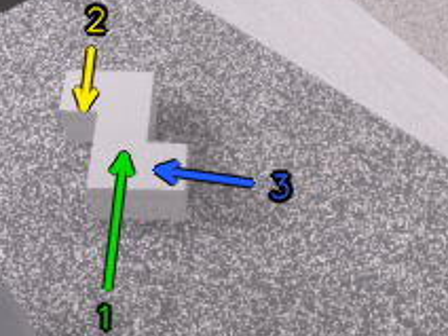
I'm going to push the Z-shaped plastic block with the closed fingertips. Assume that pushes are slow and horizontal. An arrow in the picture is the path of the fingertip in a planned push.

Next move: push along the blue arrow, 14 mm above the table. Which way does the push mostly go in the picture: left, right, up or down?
left

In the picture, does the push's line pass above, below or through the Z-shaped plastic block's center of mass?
Below it

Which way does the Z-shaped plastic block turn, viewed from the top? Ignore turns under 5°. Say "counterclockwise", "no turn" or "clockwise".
clockwise
